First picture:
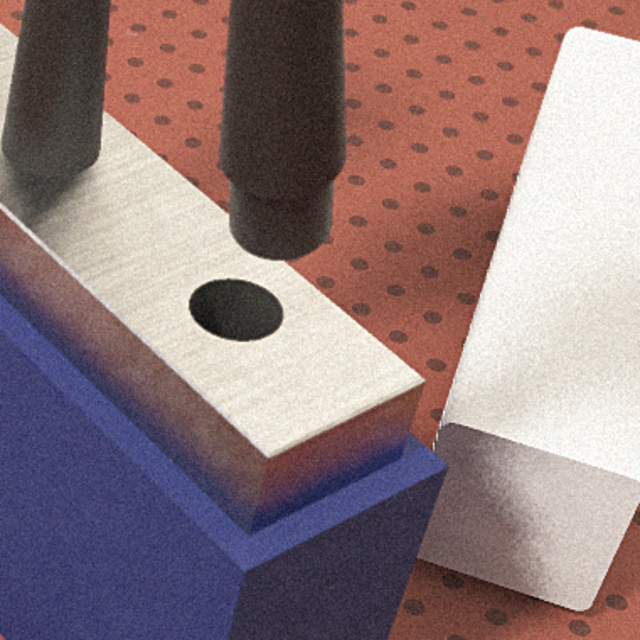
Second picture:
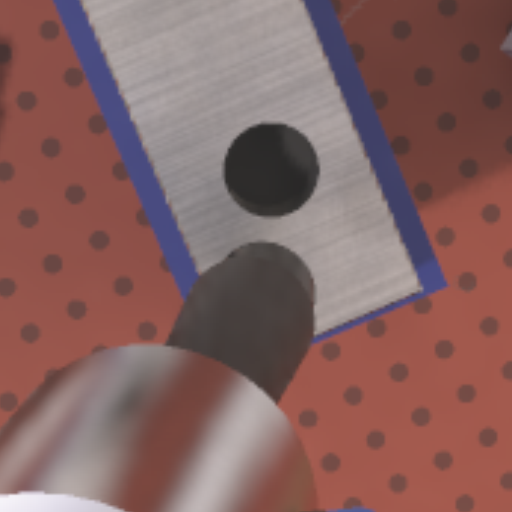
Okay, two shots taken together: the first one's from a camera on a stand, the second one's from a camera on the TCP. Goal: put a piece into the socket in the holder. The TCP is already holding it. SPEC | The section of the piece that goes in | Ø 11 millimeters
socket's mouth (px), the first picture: (236, 309)
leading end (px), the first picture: (280, 225)
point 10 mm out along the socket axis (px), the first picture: (250, 245)
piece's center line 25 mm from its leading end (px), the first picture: (284, 50)
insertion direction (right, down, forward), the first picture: [-0.02, 0.68, 0.73]
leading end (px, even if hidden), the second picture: (264, 291)
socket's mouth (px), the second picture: (271, 170)
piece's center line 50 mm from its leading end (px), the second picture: (167, 477)
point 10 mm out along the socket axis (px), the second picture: (276, 180)
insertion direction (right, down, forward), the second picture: [-0.07, -0.09, 0.99]
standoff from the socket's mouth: 21.6 mm
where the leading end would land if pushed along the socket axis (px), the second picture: (254, 256)
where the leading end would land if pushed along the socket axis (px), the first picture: (246, 369)
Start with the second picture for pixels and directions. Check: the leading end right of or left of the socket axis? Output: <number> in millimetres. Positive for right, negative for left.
-2.0
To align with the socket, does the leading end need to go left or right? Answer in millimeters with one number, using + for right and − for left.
2.0
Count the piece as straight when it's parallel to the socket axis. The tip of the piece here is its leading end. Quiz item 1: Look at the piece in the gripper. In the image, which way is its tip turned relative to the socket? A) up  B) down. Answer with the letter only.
A
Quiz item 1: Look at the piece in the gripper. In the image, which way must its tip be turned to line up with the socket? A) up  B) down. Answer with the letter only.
B
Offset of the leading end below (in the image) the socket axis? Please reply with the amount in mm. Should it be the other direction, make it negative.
10.4
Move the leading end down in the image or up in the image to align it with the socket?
up
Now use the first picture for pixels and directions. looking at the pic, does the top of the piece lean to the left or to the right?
left
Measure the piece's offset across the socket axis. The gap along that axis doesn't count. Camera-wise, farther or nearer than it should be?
Nearer
